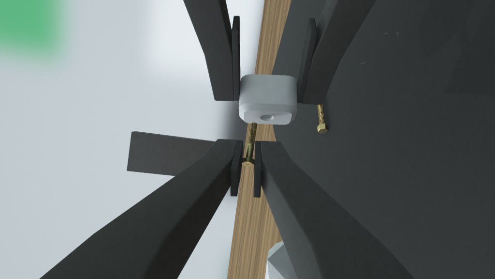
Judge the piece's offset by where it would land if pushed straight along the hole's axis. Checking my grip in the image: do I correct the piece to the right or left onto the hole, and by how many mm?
Right, 5.4 mm
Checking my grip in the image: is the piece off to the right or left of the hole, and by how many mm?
Left, 5.4 mm
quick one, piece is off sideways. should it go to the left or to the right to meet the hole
to the right
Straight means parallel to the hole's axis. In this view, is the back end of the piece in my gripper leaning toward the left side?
Yes
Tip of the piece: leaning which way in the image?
Right
